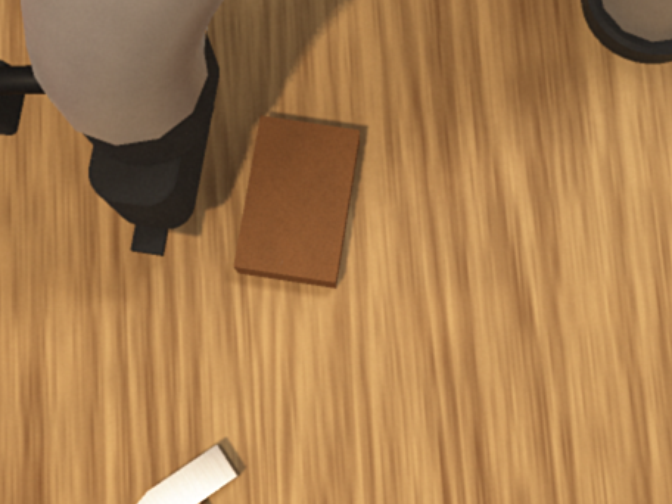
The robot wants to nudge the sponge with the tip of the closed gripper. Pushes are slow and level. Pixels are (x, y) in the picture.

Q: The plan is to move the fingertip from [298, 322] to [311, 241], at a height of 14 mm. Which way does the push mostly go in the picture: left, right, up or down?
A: up

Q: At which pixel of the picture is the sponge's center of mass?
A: [298, 202]

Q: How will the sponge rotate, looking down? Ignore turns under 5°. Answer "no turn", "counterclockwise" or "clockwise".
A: counterclockwise
